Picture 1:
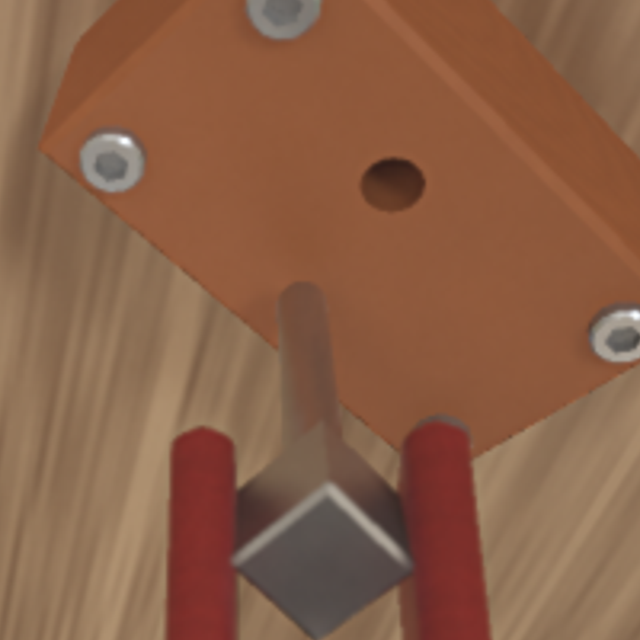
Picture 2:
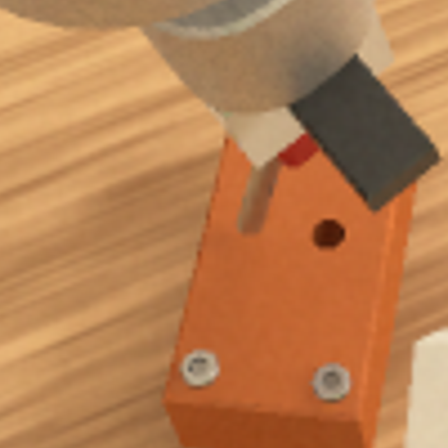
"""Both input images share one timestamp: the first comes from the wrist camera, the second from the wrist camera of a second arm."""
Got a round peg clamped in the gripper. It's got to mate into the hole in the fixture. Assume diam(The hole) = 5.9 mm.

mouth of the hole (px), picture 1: (392, 185)
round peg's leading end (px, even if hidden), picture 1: (301, 302)
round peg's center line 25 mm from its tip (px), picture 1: (310, 411)
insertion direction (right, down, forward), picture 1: [0.18, -0.72, 0.67]
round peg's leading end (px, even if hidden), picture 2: (249, 226)
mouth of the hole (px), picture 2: (328, 234)
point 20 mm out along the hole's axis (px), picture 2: (316, 178)
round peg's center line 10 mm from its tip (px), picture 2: (258, 194)
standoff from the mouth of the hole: 4 mm
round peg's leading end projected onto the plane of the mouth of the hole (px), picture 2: (252, 237)
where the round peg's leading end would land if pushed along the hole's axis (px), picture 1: (304, 275)
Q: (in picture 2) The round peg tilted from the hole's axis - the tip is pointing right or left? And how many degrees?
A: 17° left
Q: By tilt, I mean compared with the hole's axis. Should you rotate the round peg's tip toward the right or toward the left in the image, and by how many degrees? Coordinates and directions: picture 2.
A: Toward the right, 17°
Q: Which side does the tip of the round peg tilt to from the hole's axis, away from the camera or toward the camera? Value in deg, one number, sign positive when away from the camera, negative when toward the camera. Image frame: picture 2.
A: -1
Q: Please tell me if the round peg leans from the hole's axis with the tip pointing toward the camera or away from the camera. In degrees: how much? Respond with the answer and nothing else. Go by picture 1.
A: 16° away
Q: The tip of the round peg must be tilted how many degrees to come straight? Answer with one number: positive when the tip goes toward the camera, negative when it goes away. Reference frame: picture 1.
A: +16°
